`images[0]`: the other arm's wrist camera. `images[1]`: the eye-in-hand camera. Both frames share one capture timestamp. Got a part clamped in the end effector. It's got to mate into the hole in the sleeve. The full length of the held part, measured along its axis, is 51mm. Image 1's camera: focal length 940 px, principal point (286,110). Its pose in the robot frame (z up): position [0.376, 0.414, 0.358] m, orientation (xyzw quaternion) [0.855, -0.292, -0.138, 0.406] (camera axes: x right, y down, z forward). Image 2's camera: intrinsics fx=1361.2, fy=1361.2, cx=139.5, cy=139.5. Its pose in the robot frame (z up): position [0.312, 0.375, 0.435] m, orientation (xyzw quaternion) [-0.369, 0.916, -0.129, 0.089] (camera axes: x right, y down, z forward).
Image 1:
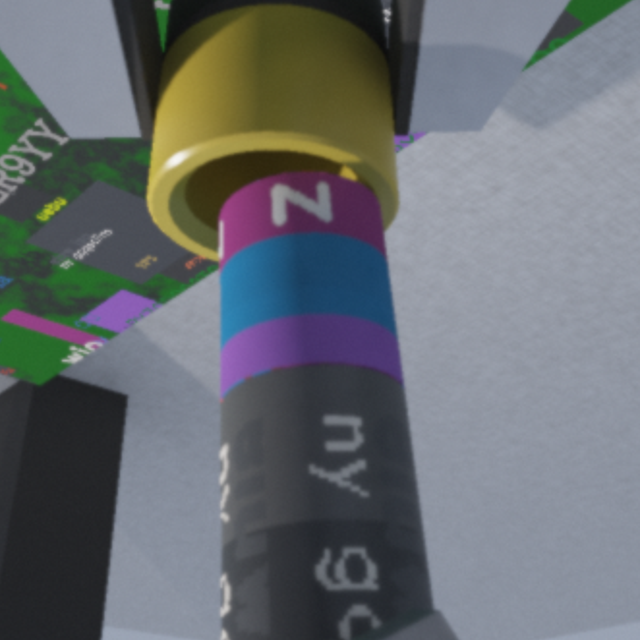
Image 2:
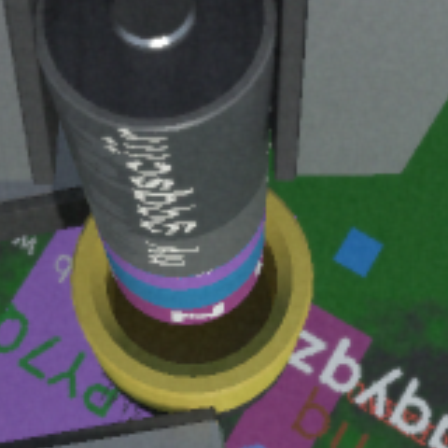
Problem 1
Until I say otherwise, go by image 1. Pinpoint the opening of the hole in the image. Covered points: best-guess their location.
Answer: (273,210)
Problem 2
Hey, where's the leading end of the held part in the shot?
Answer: (300,215)
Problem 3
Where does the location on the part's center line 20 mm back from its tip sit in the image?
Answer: (315,440)
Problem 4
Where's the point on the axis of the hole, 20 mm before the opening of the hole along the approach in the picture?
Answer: (270,435)
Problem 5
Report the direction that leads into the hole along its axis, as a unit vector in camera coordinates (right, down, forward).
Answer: [0.01, -0.79, 0.62]
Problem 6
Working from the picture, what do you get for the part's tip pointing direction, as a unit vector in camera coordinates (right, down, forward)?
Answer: [-0.05, -0.78, 0.63]
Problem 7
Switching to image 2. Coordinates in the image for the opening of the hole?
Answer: (191,275)
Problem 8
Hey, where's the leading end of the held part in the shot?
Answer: (186,249)
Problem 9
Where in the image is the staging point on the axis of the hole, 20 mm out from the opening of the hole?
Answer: (188,222)
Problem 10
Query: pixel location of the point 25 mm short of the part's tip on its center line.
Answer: (173,158)
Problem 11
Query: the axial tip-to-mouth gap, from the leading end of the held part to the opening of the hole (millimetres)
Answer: 0.5
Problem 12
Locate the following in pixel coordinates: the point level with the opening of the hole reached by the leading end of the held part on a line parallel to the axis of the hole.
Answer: (186,250)
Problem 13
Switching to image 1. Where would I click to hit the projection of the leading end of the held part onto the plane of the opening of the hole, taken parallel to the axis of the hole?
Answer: (300,210)
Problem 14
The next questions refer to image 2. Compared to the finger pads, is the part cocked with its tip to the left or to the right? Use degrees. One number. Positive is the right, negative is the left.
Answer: 1
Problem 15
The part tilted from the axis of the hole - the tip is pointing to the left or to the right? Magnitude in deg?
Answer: 1° right
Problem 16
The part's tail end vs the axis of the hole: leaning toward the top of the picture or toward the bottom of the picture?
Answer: Up
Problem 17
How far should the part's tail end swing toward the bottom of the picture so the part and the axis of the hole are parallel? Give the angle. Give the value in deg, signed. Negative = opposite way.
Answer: 3
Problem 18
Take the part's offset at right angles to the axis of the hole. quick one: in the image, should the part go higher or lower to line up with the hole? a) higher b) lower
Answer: b
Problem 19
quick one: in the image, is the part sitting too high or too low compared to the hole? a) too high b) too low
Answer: a
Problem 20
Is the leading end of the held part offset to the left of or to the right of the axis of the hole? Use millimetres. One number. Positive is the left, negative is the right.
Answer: 0.4
